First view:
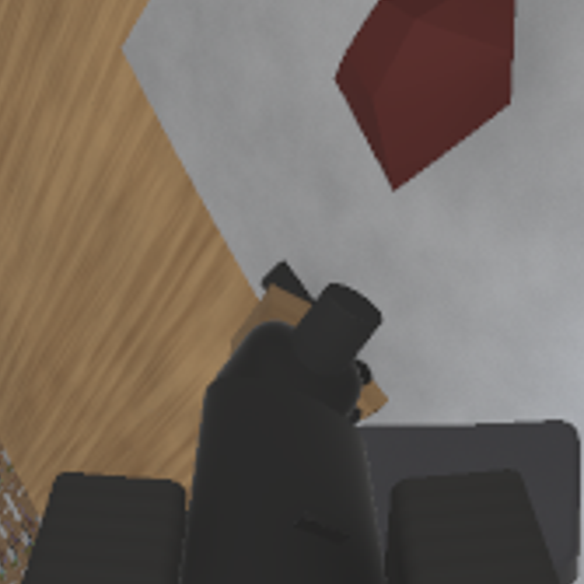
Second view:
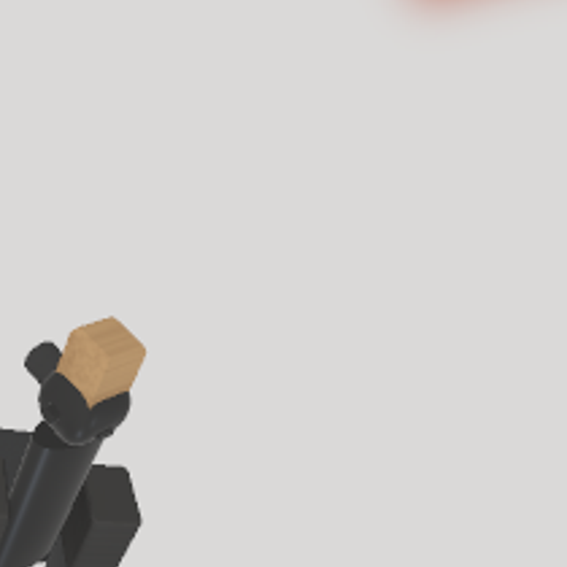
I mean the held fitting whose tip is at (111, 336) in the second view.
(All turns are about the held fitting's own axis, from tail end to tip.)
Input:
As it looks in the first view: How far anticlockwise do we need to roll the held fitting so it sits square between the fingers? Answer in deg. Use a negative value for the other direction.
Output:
31.9

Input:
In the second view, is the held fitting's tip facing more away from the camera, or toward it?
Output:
Toward

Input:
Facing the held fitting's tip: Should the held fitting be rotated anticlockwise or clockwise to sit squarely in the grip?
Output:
Clockwise
